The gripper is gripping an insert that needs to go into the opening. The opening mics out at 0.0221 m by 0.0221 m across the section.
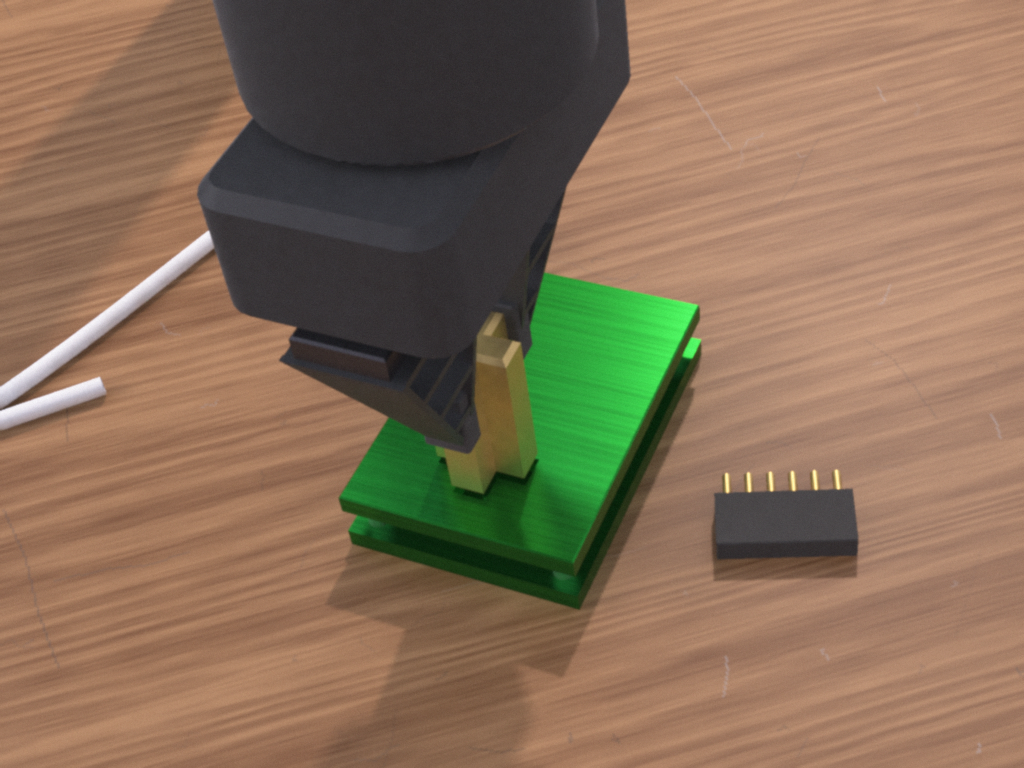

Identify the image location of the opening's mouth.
(488, 460)
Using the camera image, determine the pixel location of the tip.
(487, 457)
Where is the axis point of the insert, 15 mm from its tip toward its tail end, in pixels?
(479, 413)
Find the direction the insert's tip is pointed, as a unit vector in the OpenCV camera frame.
[0.11, 0.68, 0.72]
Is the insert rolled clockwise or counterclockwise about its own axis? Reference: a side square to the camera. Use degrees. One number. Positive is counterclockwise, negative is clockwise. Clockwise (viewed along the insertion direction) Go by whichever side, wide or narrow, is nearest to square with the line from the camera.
-32
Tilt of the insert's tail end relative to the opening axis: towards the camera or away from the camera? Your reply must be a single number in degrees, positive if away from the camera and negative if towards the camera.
0
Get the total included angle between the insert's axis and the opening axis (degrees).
0
